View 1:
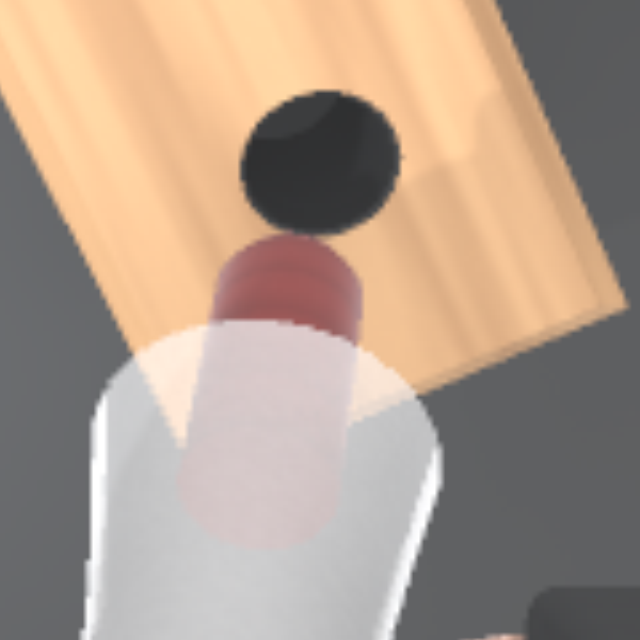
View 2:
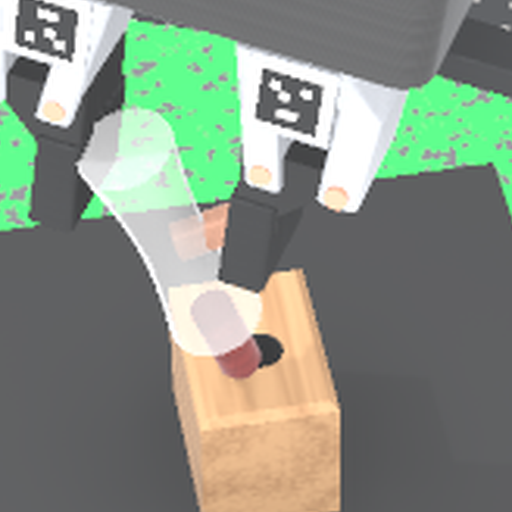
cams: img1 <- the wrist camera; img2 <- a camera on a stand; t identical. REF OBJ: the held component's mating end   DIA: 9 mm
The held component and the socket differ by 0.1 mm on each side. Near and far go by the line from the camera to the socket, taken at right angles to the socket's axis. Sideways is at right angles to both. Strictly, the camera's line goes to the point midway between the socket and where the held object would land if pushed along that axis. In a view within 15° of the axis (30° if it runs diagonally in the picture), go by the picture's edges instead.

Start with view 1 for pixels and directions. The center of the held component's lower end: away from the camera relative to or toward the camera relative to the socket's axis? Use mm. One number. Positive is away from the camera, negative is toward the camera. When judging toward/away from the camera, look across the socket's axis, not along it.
5.5
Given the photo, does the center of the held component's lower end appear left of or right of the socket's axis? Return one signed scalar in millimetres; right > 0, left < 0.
-4.5
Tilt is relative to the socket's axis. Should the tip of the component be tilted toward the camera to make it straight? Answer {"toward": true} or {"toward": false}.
{"toward": false}
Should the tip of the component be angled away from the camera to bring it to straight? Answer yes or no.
yes
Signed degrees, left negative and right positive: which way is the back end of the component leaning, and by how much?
-17.4°
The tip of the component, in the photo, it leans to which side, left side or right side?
right
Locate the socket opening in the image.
(320, 165)
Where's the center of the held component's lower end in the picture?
(291, 279)
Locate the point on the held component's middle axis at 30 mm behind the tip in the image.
(241, 584)
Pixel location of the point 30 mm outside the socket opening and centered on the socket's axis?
(417, 355)
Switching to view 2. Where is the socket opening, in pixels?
(260, 350)
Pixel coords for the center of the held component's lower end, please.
(242, 365)
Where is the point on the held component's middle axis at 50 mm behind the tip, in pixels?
(167, 228)
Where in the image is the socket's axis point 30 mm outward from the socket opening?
(257, 249)
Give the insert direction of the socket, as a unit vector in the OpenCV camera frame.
[0.02, 0.76, 0.66]
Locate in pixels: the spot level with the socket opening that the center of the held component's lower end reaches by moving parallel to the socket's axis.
(243, 372)
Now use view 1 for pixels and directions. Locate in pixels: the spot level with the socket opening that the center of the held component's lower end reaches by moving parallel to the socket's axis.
(286, 266)
